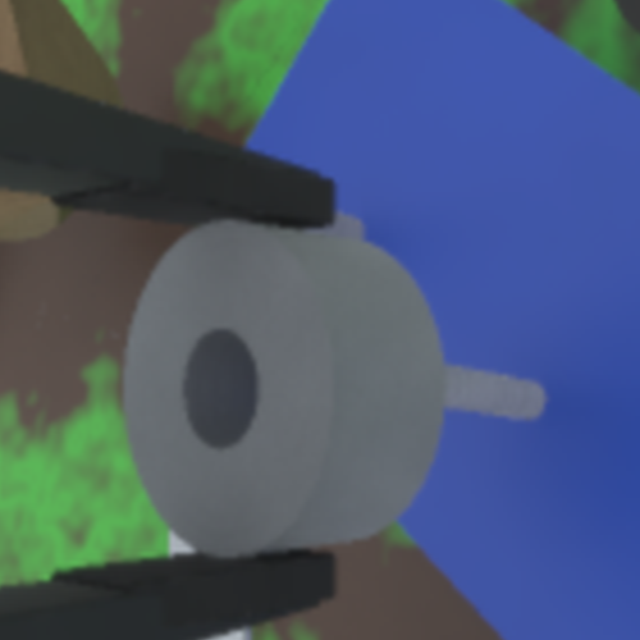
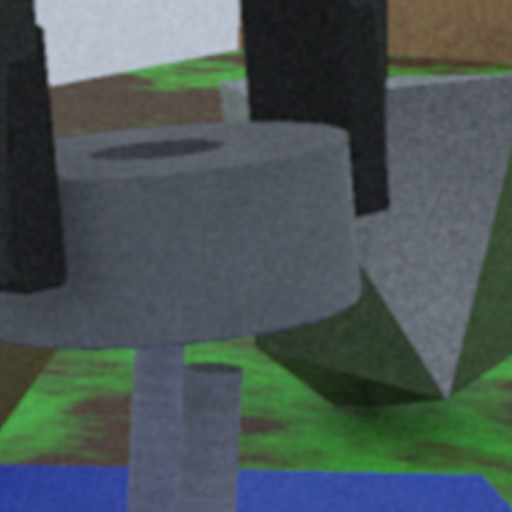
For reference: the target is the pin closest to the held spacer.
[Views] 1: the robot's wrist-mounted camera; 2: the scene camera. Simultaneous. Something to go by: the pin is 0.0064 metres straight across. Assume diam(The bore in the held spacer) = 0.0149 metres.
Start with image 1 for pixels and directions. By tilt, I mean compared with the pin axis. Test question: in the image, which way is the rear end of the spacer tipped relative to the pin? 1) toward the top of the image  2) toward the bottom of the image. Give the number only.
2

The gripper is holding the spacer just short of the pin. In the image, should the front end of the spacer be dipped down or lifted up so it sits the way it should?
down

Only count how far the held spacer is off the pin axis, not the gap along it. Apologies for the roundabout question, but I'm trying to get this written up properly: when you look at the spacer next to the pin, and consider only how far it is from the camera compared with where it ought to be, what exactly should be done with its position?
Move it closer to the camera

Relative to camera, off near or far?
Far

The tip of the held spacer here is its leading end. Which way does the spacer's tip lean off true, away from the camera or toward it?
Toward

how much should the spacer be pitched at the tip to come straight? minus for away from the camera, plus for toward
-3.9°

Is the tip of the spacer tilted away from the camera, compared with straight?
No

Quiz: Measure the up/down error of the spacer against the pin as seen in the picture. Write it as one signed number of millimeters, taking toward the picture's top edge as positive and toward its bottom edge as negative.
-3 mm

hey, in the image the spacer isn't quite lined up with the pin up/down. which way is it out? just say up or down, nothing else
down

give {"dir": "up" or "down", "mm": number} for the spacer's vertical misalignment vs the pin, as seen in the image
{"dir": "down", "mm": 3}
